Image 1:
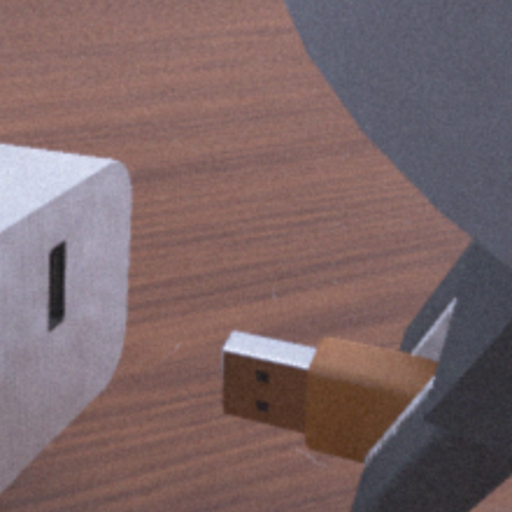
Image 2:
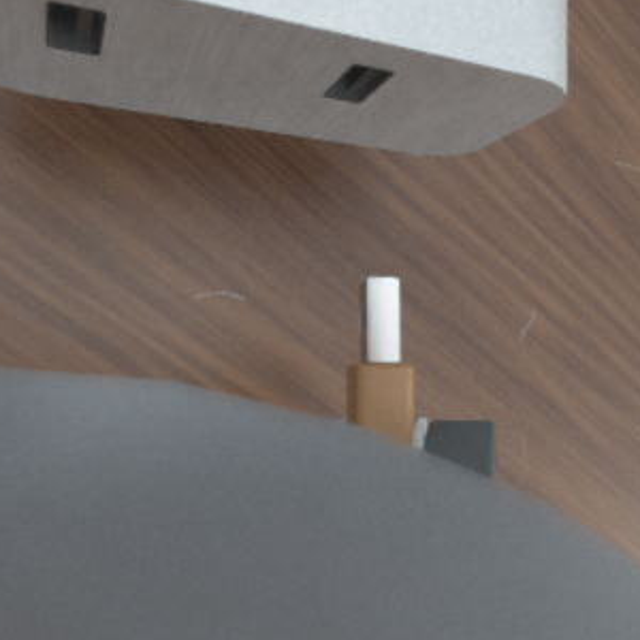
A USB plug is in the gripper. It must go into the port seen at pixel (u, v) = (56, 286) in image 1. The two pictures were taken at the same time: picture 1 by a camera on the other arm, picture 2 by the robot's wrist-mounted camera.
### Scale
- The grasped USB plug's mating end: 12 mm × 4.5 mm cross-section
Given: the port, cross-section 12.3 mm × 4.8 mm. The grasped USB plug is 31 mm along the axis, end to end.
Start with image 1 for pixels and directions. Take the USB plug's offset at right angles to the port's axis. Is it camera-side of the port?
No.
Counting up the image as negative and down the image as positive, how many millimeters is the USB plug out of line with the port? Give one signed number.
+6.8 mm
